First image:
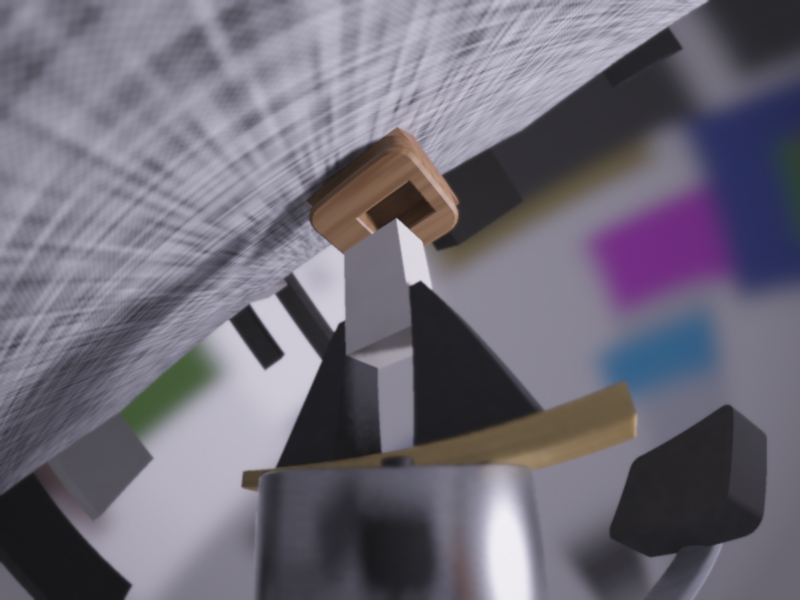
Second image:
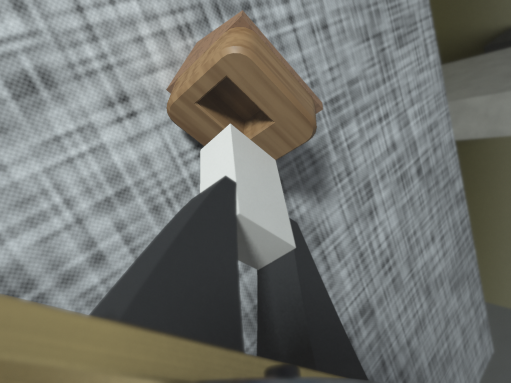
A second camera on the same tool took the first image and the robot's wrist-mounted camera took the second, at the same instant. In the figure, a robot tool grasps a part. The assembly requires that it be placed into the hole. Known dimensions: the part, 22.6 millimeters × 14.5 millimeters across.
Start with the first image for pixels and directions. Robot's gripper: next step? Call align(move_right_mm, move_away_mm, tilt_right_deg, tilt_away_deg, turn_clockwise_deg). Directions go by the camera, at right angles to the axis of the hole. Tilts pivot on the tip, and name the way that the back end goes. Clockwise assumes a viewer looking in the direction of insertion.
align(5.5, -2.2, -2, -10, 0)
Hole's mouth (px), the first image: [396, 214]
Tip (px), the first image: [382, 247]
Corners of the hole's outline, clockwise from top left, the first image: [358, 218], [408, 181], [434, 211], [384, 244]
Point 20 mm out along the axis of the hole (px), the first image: [399, 245]
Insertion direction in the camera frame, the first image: [-0.06, -0.71, 0.70]
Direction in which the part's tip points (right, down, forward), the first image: [-0.11, -0.82, 0.56]
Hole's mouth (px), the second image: [235, 113]
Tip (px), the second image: [239, 155]
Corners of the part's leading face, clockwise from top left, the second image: [200, 150], [230, 123], [275, 160], [246, 182]
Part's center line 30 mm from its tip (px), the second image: [246, 221]
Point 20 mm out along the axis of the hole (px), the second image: [228, 149]
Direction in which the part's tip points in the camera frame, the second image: [-0.11, -0.72, 0.69]
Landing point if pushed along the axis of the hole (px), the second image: [243, 124]
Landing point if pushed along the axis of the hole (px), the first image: [381, 220]
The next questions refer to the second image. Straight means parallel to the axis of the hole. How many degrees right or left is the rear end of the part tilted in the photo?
9° right.
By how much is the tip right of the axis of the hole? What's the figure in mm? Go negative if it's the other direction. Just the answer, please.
4
